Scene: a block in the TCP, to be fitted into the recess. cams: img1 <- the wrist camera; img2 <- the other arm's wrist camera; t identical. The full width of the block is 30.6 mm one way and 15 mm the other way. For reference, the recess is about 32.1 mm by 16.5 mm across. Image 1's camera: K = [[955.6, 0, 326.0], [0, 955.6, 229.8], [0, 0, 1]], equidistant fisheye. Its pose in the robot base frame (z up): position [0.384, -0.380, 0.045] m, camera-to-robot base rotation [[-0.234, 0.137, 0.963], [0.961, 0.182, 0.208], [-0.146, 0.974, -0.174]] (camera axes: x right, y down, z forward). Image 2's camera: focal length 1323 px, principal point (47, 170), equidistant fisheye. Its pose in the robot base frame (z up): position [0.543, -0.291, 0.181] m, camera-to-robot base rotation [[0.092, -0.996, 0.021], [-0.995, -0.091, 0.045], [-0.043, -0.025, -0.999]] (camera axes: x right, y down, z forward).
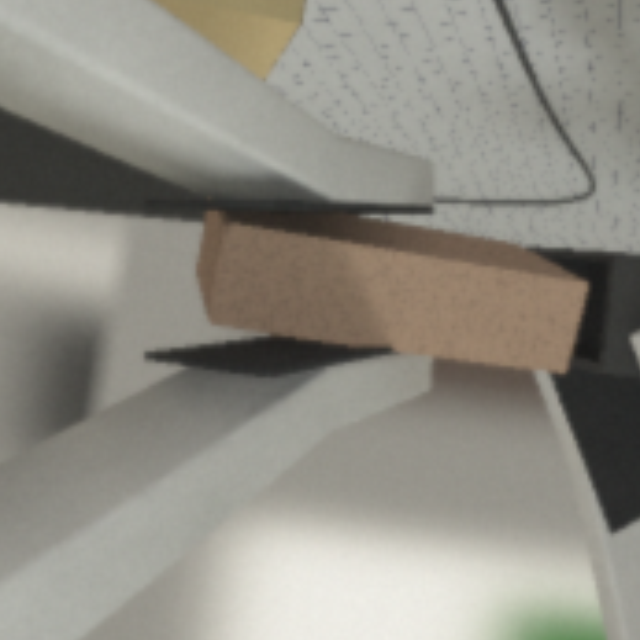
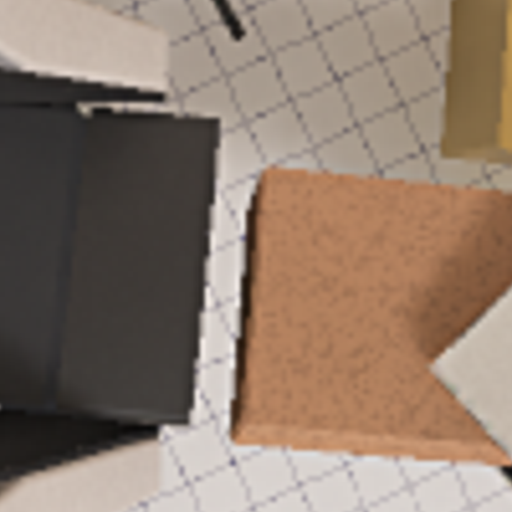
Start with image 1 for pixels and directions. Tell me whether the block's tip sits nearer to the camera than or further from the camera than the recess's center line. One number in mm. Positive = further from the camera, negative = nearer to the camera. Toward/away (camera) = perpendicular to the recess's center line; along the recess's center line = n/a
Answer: -3
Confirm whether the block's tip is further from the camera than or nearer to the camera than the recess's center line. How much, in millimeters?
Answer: 3 mm nearer
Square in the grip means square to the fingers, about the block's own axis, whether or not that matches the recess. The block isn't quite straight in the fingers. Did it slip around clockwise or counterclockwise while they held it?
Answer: It slipped around clockwise, 11 degrees.
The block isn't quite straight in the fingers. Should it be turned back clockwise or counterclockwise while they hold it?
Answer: It should be turned back counterclockwise, 11 degrees.
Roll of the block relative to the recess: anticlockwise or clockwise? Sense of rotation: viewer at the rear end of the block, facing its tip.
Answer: Clockwise
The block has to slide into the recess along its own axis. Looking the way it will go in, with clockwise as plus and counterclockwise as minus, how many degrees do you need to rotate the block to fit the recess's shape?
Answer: -11°
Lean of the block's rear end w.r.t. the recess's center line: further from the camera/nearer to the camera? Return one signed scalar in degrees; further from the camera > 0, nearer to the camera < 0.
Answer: 0
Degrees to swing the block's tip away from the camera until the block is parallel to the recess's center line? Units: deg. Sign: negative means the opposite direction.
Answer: 0
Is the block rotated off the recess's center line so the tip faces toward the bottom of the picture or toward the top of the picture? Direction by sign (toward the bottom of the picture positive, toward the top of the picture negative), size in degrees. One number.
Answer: 5
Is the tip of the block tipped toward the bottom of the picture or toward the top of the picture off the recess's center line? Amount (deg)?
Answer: 5 degrees down
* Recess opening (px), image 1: (559, 304)
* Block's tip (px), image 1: (541, 303)
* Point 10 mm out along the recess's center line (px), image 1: (508, 301)
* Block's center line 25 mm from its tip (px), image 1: (405, 282)
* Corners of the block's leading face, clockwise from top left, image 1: (519, 247), (588, 286), (567, 368), (502, 318)
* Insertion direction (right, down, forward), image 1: [0.97, 0.09, 0.22]
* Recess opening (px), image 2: (205, 278)
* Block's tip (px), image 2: (244, 307)
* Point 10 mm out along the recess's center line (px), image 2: (288, 286)
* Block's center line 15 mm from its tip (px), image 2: (367, 319)
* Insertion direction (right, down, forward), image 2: [-0.99, -0.09, 0.14]
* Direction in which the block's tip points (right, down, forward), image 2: [-0.99, -0.10, 0.07]
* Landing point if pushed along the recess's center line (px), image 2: (203, 303)
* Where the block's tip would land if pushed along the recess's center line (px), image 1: (567, 305)
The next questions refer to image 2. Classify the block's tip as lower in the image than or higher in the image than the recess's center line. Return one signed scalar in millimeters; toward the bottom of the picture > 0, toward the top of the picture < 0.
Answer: 3
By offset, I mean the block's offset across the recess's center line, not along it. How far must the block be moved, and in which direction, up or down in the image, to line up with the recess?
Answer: 3 mm up
